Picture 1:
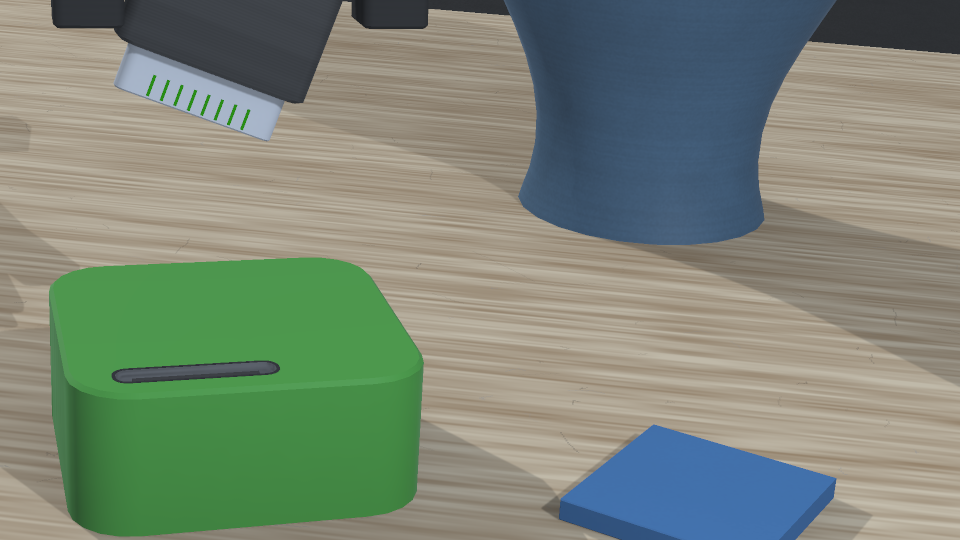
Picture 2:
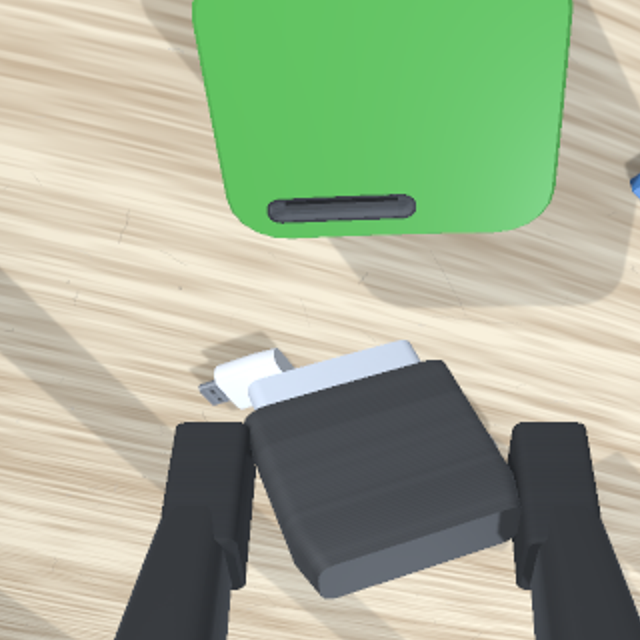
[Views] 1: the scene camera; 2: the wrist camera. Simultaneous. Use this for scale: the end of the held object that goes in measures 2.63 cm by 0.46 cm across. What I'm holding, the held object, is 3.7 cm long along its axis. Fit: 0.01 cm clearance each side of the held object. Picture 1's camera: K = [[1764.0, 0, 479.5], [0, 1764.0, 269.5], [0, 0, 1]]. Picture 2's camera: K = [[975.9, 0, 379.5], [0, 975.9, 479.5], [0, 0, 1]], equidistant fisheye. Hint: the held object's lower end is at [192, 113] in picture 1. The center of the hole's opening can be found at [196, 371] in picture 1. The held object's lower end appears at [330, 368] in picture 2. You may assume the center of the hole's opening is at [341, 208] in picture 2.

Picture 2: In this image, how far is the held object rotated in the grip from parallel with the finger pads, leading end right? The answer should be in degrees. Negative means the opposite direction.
-21

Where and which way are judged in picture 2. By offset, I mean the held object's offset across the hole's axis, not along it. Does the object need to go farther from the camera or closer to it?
Farther from the camera, by 4.4 mm.

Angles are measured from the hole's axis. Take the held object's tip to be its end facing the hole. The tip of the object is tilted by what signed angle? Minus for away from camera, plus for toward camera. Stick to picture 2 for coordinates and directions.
-7°

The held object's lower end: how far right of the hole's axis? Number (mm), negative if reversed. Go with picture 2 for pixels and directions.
-0.8

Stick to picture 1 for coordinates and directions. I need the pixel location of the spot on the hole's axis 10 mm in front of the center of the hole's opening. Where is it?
[197, 315]

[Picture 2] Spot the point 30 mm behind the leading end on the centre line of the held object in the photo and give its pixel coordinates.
[403, 515]

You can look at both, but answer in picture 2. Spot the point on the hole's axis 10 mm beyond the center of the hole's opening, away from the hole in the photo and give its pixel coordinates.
[339, 244]

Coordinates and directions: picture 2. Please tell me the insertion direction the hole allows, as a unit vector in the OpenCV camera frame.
[0.00, -0.83, 0.56]

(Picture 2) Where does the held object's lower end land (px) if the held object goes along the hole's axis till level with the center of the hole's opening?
[337, 190]

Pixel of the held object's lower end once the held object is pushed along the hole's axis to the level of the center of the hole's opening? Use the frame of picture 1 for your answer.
[190, 361]
